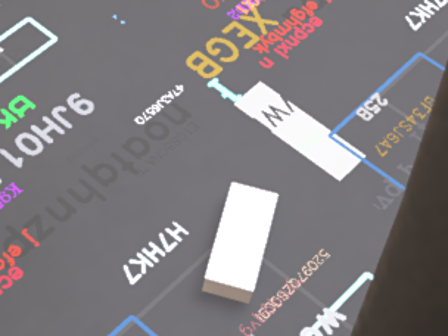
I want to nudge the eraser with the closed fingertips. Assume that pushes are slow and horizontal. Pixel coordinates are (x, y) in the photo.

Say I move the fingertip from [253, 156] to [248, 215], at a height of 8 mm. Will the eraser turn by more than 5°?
No.
